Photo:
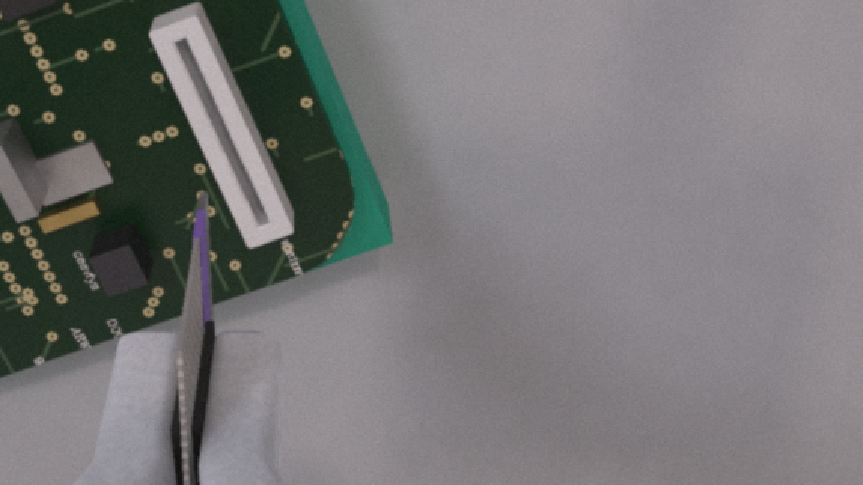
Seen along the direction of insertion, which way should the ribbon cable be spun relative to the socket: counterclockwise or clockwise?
It should be spun counterclockwise.

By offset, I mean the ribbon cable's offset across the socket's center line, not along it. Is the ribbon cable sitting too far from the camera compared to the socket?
Yes

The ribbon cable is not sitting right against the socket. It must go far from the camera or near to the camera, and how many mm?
Near to the camera, by 11.9 mm.

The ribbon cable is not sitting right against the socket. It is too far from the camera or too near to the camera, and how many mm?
Too far from the camera, by 11.9 mm.
